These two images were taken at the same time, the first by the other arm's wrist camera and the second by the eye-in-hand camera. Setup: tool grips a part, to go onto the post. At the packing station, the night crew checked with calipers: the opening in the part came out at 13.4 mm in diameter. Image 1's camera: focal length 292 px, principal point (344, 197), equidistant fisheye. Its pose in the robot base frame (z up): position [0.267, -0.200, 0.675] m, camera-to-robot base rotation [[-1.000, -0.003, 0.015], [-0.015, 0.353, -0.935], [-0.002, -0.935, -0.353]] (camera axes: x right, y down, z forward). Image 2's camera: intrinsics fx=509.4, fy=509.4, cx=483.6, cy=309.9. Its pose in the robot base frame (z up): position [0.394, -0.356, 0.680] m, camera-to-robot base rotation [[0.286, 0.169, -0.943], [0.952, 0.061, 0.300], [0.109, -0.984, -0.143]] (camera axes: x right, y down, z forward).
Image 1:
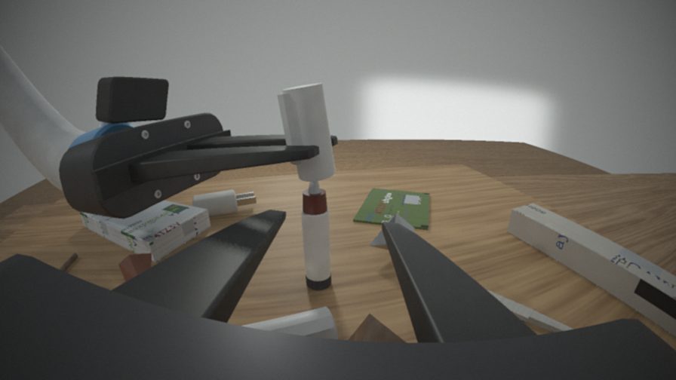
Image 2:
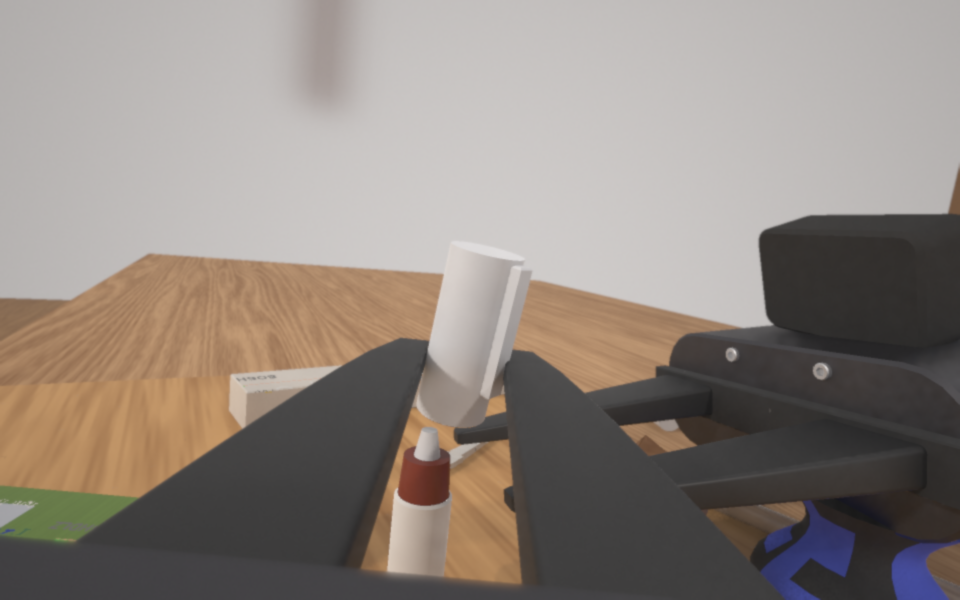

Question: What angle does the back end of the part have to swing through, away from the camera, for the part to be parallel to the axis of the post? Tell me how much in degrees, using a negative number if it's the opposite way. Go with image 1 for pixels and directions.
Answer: +4
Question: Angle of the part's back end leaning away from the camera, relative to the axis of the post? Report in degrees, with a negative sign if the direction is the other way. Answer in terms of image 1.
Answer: -4
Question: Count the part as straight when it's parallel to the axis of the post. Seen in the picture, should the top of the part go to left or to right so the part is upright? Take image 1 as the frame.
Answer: right
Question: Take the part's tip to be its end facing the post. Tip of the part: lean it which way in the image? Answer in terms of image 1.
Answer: Left
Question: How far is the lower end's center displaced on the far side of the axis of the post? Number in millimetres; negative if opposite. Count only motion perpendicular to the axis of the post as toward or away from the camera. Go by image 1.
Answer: -5.4
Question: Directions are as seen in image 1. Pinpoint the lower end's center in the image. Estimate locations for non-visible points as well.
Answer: (317, 174)
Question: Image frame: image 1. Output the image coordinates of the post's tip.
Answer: (313, 179)
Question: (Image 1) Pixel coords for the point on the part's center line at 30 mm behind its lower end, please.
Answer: (305, 108)
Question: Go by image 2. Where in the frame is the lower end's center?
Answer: (450, 410)
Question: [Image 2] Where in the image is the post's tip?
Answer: (429, 429)
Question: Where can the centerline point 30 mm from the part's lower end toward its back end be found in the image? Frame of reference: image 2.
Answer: (478, 291)
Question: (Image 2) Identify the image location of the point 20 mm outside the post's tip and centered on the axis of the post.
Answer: (437, 346)
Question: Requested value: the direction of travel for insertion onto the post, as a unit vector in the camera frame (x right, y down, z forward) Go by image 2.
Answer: [-0.11, 0.98, 0.14]
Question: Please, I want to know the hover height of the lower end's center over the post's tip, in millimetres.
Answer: 3.9 mm
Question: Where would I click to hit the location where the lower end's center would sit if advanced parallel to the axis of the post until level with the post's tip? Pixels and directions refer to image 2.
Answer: (449, 426)
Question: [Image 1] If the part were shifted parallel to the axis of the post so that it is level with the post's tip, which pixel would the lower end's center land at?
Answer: (317, 182)
